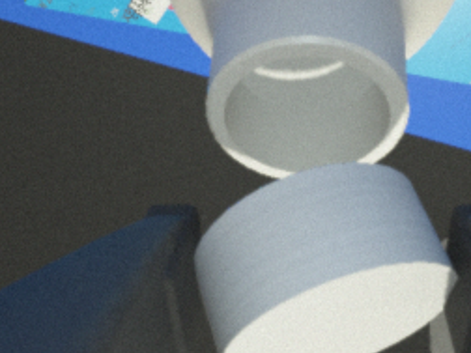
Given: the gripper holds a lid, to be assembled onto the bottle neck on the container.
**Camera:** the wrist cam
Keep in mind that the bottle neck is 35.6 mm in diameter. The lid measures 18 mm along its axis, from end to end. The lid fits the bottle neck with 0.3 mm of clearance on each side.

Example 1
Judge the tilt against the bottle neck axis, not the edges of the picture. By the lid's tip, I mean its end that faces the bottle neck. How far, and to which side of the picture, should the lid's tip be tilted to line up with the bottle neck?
20° to the right

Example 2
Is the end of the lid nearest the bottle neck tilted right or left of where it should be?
left

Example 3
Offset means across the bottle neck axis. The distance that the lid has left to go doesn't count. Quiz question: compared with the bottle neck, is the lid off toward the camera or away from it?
Away from it

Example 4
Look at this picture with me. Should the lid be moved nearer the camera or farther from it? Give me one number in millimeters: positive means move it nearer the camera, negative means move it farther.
+5.3 mm
